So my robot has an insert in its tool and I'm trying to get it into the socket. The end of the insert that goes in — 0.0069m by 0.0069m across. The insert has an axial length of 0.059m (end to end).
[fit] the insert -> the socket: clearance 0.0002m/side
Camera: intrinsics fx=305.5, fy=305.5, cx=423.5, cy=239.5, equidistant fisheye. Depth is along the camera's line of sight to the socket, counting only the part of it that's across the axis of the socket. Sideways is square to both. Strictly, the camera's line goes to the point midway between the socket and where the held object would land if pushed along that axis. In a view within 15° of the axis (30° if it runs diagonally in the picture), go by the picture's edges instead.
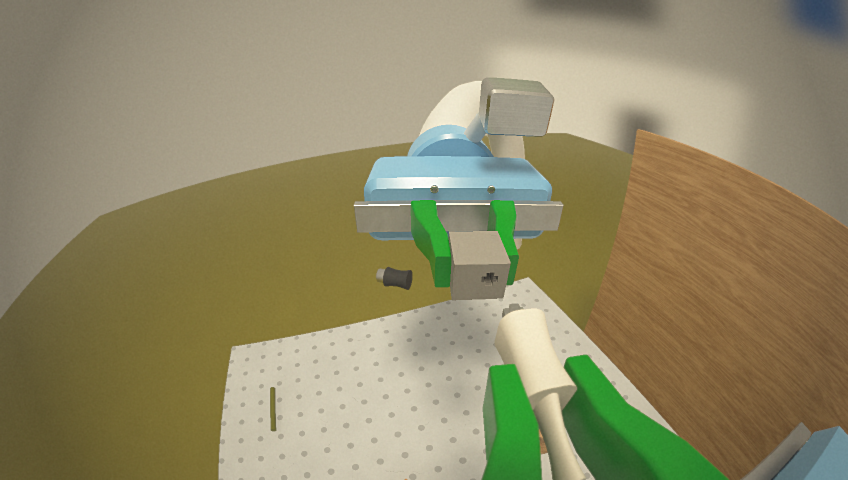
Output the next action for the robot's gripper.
Move the insert 4.6 mm to the left and 10.2 mm further from the camera. Then guide it straight in.
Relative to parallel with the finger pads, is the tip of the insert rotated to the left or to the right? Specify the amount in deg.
left, 2°
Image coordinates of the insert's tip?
[512, 310]
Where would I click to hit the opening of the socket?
[489, 279]
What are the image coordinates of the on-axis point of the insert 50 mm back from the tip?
[560, 454]
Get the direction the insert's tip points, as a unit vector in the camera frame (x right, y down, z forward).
[-0.05, -0.53, 0.85]
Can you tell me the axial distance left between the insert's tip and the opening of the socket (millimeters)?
30.0 mm
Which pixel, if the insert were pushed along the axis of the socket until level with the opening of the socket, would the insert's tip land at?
[494, 258]
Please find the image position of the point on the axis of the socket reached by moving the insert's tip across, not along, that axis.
[504, 332]
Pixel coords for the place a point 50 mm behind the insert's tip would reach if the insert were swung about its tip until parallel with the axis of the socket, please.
[553, 456]
